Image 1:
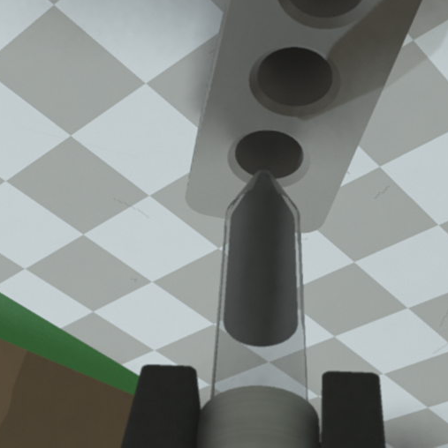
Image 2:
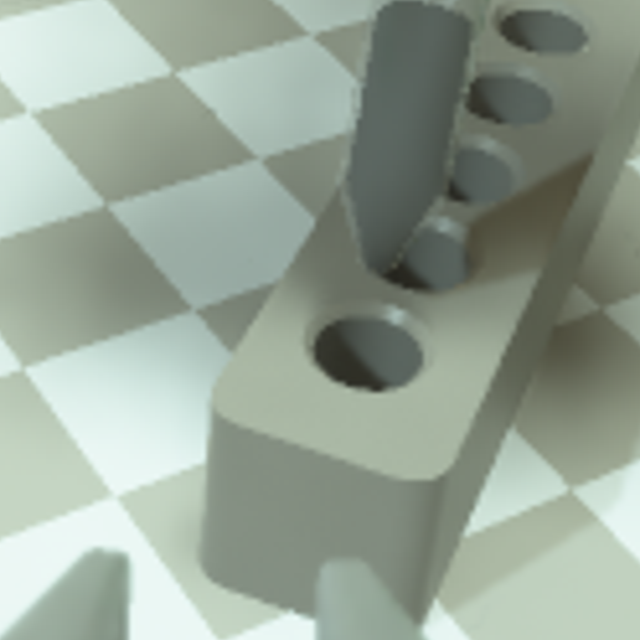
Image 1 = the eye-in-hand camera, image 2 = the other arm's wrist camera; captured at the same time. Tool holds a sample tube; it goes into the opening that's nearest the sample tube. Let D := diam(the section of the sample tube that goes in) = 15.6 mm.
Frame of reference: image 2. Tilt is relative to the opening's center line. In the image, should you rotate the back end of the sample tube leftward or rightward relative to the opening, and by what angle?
Leftward, 3°
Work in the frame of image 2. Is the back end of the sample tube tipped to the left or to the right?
right
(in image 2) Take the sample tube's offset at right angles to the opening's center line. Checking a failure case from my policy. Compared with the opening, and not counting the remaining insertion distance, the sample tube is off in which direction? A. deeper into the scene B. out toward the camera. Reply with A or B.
A
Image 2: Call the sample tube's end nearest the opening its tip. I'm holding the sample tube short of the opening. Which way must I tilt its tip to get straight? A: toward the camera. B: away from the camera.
B
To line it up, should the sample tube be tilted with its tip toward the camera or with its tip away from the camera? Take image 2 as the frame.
Tilt it 7° with its tip away from the camera.
